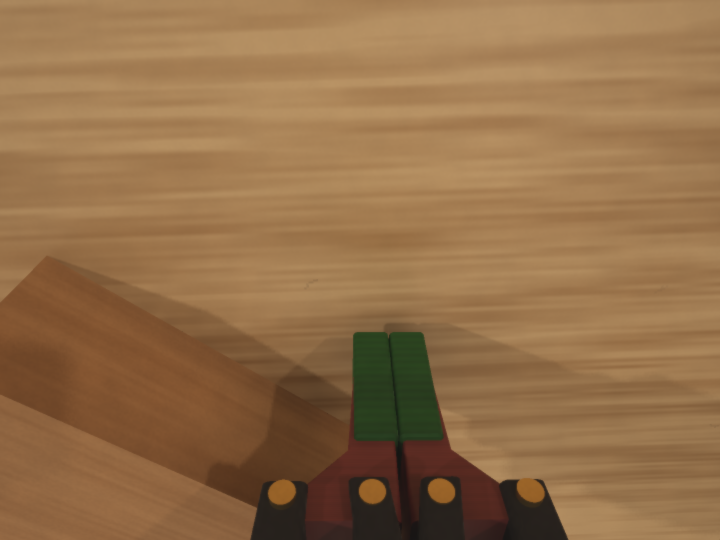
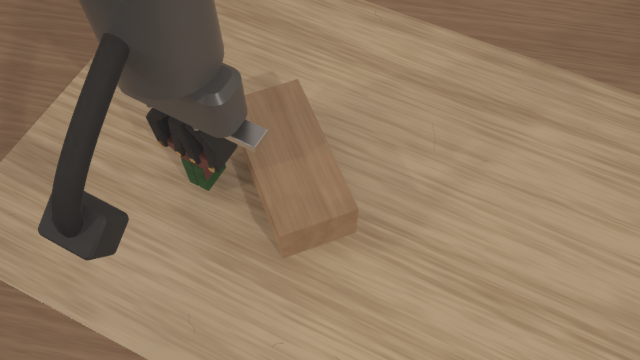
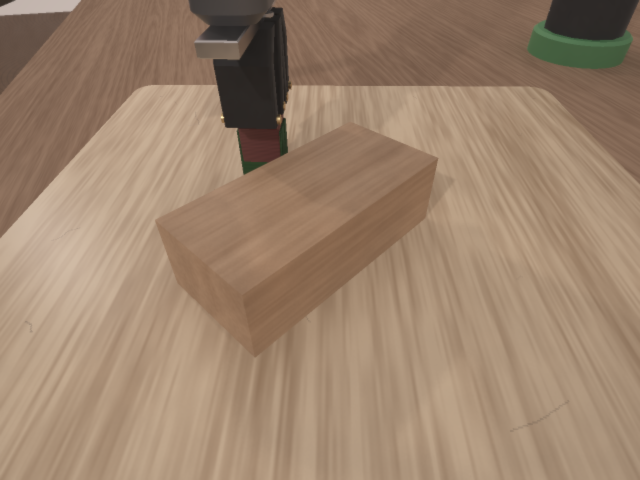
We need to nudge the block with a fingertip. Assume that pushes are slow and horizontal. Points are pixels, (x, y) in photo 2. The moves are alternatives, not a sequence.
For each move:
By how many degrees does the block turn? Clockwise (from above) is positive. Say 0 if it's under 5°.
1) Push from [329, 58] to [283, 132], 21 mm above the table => -18
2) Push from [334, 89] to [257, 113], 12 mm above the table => -31
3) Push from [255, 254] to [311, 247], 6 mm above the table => -23
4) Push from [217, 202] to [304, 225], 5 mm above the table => -28
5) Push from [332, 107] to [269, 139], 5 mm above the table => -33
